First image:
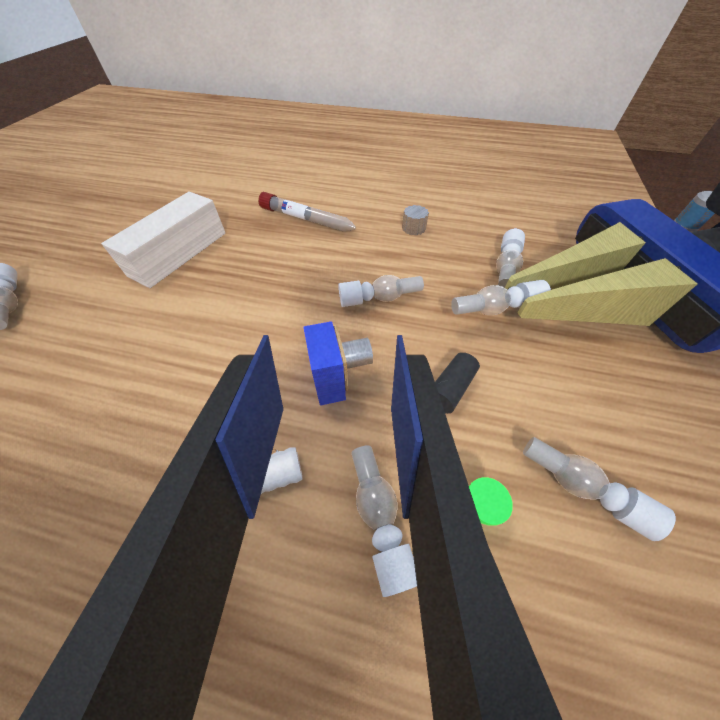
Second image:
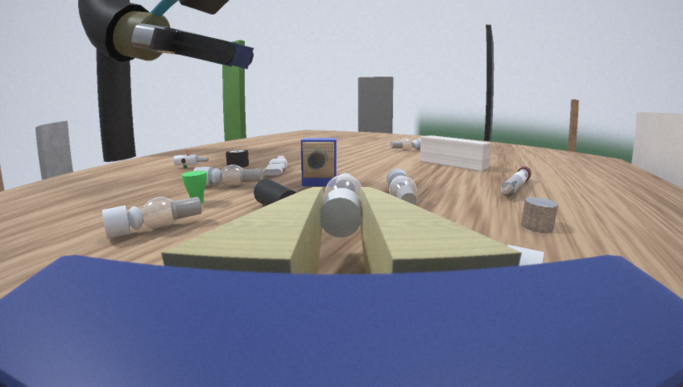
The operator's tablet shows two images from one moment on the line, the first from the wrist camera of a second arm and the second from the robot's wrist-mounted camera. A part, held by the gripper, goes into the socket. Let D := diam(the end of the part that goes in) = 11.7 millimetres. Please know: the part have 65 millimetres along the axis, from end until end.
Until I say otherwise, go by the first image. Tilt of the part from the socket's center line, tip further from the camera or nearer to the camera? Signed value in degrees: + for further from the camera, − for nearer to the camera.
1

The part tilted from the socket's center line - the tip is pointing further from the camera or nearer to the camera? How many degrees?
further, 1°

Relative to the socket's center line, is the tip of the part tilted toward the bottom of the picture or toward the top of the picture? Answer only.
up

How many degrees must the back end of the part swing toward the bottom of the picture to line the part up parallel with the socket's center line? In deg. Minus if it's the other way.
-2

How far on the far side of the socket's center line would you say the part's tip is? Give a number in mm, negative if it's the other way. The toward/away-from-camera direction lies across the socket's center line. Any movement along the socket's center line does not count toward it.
16.0

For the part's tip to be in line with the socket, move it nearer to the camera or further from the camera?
nearer

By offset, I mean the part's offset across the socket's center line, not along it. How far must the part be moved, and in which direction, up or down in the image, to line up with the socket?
17.6 mm down

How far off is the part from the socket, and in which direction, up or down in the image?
17.6 mm up
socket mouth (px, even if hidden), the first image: [369, 350]
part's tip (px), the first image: [454, 306]
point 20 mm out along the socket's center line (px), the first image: [401, 344]
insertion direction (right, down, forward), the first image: [-0.97, 0.20, -0.13]
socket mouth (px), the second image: [317, 160]
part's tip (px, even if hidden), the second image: [345, 181]
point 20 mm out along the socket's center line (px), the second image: [314, 165]
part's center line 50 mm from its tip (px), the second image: [341, 207]
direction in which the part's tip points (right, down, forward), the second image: [0.05, -0.27, 0.96]
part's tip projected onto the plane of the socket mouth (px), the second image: [345, 163]
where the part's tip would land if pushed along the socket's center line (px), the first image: [360, 323]
